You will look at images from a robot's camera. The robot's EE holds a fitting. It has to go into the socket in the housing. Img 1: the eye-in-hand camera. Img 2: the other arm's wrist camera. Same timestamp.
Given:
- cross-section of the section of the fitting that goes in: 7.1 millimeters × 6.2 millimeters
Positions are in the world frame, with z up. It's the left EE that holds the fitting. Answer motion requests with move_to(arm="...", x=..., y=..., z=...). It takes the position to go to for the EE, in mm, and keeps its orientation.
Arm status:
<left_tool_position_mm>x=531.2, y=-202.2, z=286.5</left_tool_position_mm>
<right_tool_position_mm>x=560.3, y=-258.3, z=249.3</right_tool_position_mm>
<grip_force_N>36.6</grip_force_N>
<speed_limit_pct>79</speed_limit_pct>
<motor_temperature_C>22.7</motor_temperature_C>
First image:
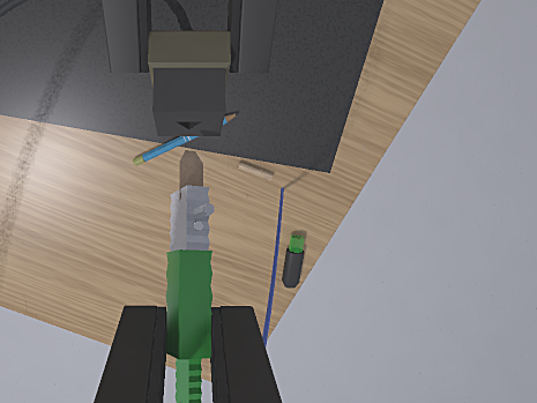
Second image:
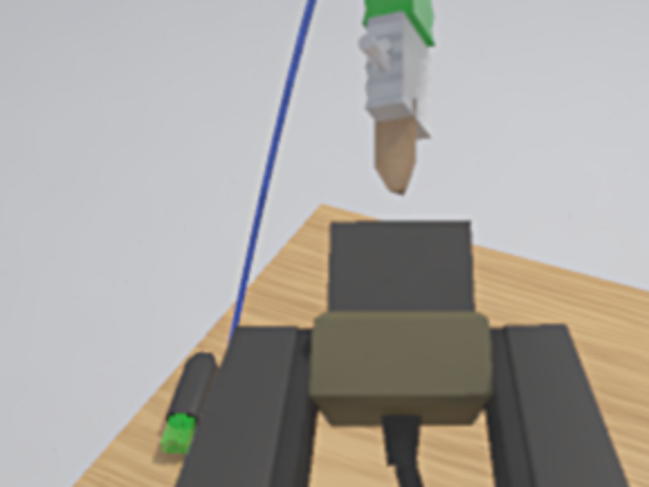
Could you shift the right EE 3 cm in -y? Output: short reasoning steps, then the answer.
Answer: Now at x=560.3, y=-258.3, z=249.3
Move by x=0.0, y=-30.0, z=0.0
x: 560.3 + 0.0 = 560.3
y: -258.3 - 30.0 = -288.3
z: 249.3 + 0.0 = 249.3
Answer: move_to(arm="right", x=560.3, y=-288.3, z=249.3)
